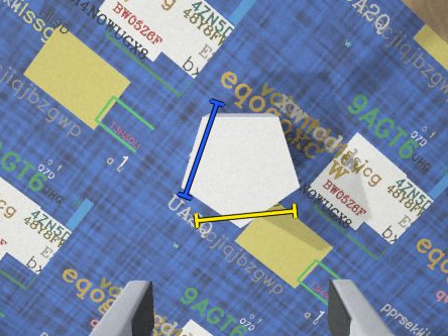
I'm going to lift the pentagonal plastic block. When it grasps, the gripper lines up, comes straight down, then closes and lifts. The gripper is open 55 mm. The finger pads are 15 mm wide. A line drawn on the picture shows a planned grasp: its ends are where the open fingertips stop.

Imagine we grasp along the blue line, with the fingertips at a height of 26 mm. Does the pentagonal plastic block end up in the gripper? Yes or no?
Yes
